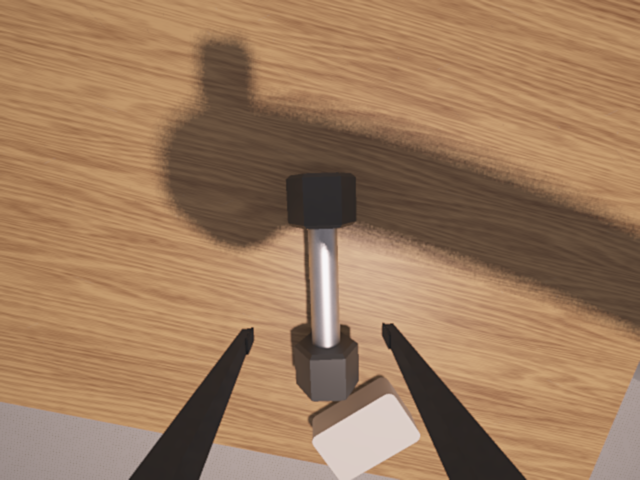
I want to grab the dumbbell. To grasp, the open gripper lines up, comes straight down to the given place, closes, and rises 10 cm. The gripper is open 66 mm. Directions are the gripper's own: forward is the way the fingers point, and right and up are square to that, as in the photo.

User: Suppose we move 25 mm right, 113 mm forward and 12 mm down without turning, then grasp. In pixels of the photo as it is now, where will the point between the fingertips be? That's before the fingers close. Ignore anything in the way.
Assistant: [344, 286]

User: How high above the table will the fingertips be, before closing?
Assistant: 10 mm

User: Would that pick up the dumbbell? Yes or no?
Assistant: Yes

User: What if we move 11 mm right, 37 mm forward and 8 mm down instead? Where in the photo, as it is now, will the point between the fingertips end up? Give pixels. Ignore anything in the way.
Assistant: [334, 316]

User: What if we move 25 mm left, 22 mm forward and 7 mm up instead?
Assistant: [274, 304]

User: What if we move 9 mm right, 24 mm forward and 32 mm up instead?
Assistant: [331, 259]

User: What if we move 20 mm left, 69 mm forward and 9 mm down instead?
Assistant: [290, 302]
